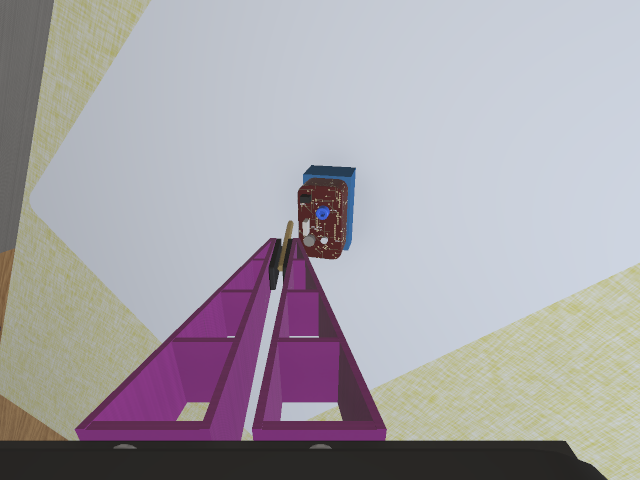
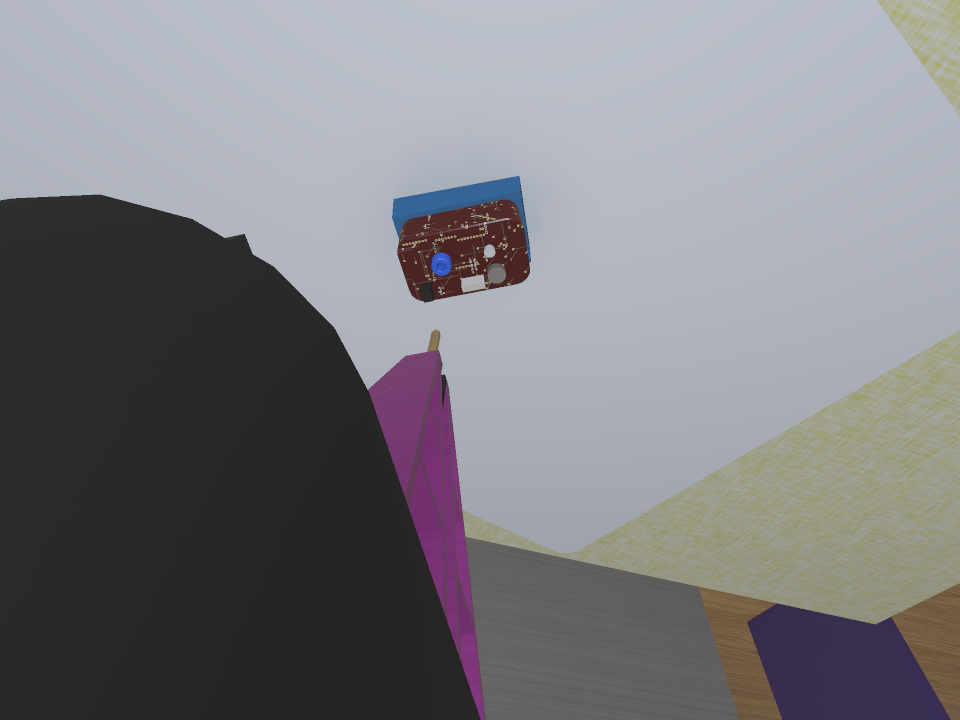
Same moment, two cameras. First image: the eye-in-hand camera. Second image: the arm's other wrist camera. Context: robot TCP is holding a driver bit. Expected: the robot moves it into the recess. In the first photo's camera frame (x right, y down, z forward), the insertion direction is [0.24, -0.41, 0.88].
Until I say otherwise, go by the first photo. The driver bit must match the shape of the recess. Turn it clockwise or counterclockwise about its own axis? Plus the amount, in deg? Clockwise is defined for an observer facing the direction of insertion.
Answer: Hard to tell from this view: somewhere between 21° clockwise and 9° counterclockwise. I'd look again from closer, or from another side.

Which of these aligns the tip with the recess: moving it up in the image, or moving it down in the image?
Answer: Down

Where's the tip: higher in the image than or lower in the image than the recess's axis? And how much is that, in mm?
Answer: 4.3 mm higher

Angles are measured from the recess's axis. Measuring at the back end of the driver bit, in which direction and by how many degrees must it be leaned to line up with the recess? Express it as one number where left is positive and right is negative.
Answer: +14°

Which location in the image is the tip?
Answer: (290, 223)

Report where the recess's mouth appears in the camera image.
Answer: (321, 214)

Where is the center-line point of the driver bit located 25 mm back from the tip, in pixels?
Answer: (286, 241)

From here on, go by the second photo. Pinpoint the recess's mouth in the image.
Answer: (441, 267)

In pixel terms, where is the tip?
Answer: (436, 333)

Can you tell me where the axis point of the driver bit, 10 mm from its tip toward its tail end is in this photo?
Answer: (434, 344)

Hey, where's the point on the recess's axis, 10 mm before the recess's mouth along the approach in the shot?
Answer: (440, 280)

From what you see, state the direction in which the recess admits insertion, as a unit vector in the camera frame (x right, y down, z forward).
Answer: [-0.04, -0.63, 0.78]

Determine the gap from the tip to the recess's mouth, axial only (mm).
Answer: 29.3

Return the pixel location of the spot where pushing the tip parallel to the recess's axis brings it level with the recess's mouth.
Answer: (438, 293)

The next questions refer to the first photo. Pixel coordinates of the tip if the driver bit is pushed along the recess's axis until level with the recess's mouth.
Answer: (304, 206)

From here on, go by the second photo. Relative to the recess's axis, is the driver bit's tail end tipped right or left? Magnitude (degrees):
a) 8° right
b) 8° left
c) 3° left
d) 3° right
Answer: c

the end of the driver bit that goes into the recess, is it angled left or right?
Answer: right
